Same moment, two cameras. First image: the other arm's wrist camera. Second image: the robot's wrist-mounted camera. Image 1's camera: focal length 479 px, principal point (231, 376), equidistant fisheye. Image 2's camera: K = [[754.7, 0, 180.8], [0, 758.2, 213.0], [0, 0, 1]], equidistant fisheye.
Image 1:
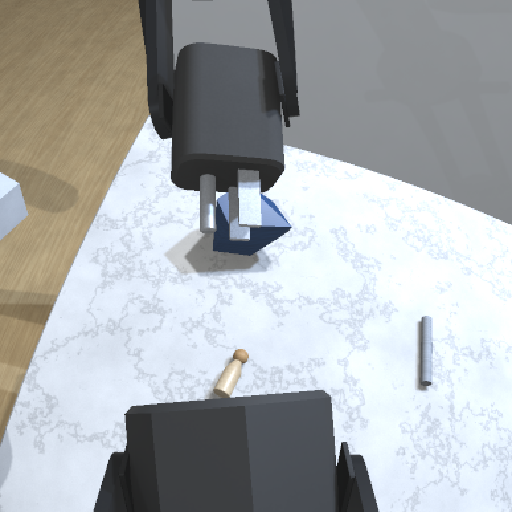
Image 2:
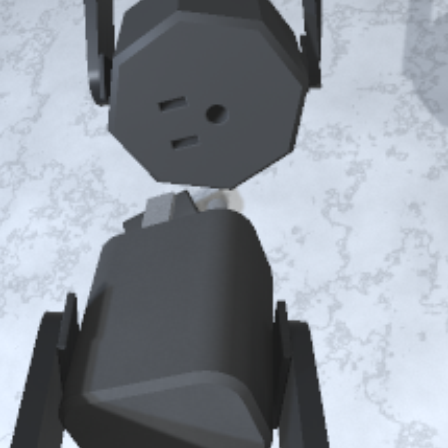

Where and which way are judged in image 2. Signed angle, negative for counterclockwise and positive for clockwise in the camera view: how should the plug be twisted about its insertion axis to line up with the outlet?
5.9°
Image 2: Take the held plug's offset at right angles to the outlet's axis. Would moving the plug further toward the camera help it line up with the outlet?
No
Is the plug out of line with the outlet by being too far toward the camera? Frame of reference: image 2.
Yes
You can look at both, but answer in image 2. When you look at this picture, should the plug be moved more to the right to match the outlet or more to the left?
right
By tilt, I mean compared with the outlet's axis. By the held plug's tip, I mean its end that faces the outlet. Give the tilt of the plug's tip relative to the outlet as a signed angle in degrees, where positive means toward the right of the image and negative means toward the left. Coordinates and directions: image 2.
+3.9°
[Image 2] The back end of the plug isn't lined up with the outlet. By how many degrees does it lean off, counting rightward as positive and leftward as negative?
-3.9°
